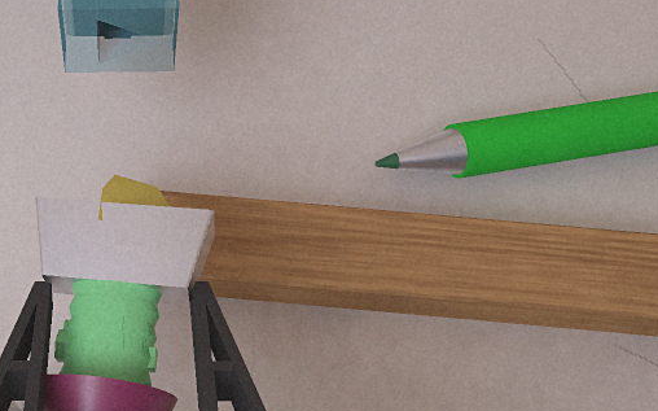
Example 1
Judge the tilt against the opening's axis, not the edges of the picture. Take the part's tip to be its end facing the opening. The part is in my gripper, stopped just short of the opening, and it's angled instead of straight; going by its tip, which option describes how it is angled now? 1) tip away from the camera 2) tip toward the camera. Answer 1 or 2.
2
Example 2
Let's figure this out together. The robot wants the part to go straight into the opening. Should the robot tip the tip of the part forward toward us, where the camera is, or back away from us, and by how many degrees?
Back away from us, 3 degrees.
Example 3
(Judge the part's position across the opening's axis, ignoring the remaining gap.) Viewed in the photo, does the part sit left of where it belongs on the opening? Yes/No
No
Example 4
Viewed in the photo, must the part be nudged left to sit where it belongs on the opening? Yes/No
Yes
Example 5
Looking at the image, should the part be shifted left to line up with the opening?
Yes
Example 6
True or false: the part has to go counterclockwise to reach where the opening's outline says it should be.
False.
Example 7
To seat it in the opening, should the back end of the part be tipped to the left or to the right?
right
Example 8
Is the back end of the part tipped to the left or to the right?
left
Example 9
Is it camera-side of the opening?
No.
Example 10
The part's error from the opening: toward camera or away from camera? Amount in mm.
Away from camera, 1 mm.
